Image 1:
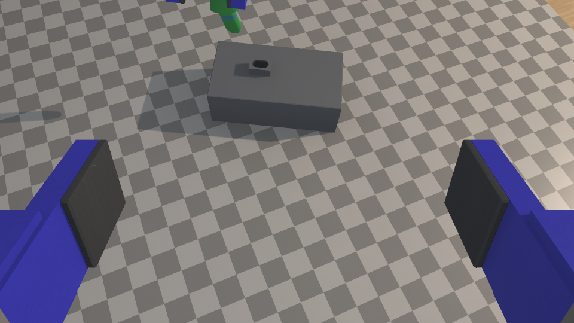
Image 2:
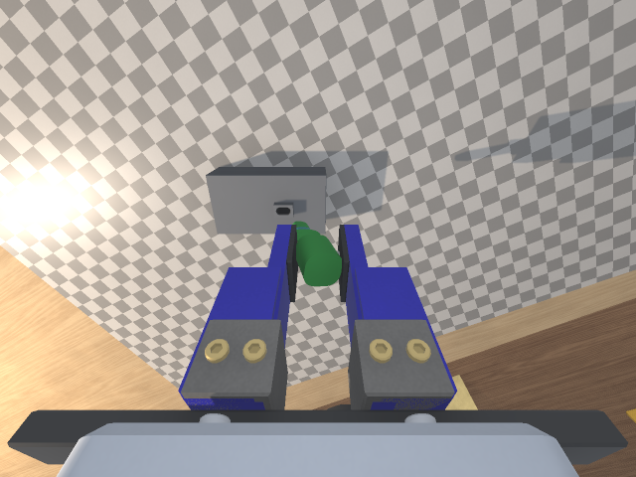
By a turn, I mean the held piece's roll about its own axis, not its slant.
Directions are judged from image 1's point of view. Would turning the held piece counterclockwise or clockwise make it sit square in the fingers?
Counterclockwise
